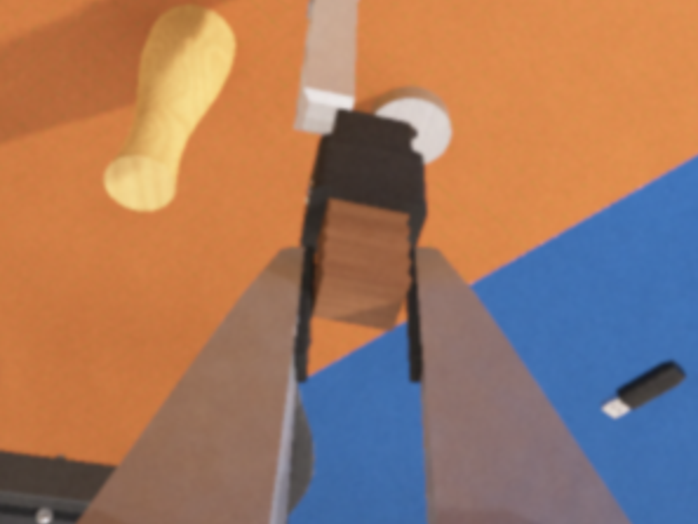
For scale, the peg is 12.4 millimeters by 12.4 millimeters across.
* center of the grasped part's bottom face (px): (366, 145)
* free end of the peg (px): (323, 118)
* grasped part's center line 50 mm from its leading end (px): (359, 301)
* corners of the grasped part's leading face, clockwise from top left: (337, 105), (413, 121), (394, 183), (321, 168)
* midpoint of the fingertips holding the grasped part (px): (359, 257)
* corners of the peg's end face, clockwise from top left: (309, 100), (344, 107), (336, 135), (302, 128)
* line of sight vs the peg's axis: 34°
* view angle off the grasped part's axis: 34°
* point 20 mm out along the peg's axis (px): (318, 168)
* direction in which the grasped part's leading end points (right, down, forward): [0.02, -0.52, 0.85]
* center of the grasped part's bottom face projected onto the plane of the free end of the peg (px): (366, 118)
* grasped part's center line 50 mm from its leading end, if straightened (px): (365, 308)
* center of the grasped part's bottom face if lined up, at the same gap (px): (320, 145)

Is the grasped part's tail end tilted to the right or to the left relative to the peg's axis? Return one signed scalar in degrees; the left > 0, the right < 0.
+1

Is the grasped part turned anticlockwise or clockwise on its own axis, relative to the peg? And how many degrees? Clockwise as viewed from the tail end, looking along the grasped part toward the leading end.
anticlockwise, 1°

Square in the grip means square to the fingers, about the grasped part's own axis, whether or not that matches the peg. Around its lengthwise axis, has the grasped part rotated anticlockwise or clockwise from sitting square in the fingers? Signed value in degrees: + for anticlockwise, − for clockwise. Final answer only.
-13

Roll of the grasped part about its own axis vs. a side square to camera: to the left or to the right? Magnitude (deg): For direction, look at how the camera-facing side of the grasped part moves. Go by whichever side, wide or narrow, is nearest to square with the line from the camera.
right, 11°

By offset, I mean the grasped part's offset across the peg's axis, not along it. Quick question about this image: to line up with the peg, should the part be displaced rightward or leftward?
It should be displaced leftward.

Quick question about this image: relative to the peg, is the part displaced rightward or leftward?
It's displaced rightward.
